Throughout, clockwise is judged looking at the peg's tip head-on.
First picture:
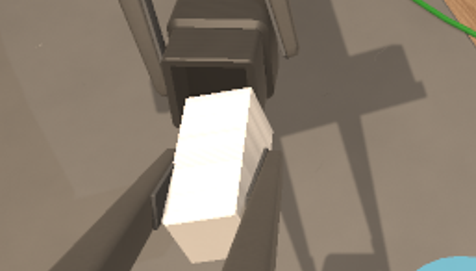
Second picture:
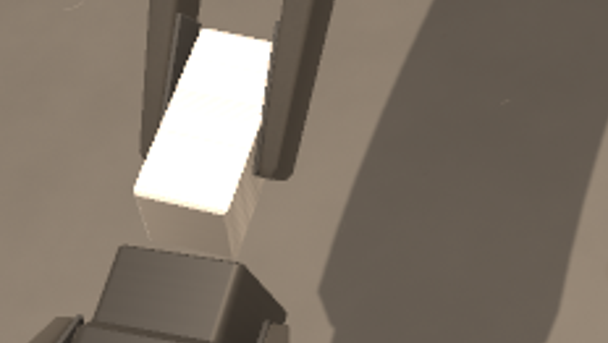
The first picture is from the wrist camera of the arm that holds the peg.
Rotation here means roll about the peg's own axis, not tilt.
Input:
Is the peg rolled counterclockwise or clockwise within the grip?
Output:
clockwise
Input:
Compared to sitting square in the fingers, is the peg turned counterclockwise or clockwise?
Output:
clockwise
